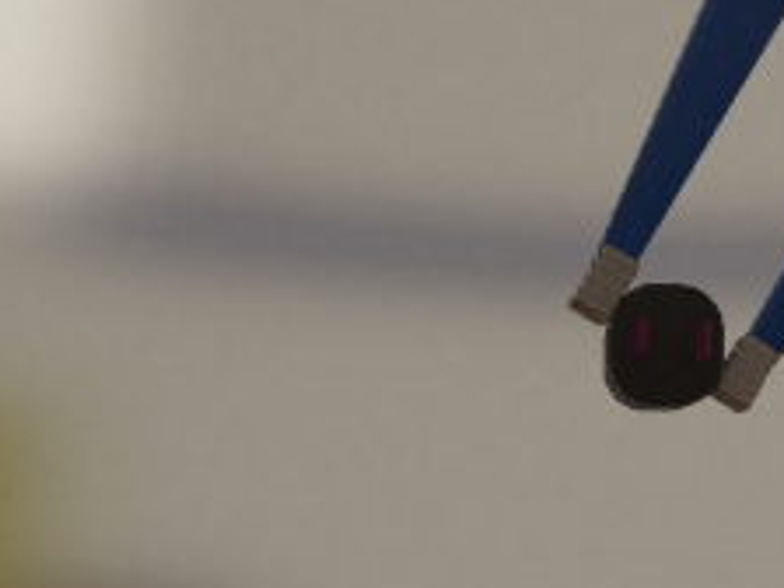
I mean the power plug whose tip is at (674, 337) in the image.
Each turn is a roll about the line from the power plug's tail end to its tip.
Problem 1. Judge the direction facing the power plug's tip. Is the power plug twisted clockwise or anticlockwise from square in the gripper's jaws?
Anticlockwise
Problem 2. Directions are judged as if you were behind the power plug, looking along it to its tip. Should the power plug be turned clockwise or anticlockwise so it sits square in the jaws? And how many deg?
Anticlockwise, 29.6 deg
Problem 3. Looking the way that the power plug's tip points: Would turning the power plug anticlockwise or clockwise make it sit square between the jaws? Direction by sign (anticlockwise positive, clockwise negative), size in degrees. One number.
29.6
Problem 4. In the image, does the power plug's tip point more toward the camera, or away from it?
Toward
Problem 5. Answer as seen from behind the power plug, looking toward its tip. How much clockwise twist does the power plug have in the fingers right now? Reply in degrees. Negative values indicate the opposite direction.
29.6
